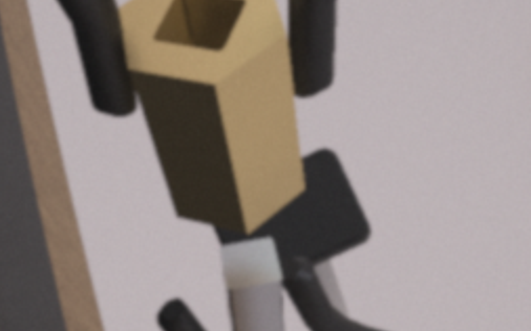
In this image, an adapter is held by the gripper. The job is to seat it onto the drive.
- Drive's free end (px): (250, 263)
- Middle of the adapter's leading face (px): (234, 174)
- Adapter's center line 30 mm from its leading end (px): (205, 46)
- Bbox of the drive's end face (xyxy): [218, 237, 282, 290]
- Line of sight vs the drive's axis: 36°
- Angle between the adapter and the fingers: 5°
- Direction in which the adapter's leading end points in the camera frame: [0.12, 0.51, 0.85]
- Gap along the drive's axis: 19.5 mm
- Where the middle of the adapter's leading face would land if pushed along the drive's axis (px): (241, 248)

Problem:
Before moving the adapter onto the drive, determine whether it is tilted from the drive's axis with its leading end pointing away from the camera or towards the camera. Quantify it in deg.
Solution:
Away, 6°

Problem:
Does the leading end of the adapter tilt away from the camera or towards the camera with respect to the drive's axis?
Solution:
Away

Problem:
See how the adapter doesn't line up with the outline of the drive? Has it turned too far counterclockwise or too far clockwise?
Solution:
clockwise

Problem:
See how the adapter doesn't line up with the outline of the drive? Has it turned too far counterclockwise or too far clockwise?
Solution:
clockwise

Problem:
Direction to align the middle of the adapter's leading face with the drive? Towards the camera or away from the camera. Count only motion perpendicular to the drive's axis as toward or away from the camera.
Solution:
Towards

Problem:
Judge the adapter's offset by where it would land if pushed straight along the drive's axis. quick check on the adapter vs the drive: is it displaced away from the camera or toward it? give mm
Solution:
away from the camera, 3.4 mm

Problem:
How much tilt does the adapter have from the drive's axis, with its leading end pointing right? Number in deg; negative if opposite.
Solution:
4

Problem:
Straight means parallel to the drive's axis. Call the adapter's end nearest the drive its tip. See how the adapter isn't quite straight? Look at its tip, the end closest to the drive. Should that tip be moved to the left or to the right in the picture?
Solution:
Left
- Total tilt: 7°
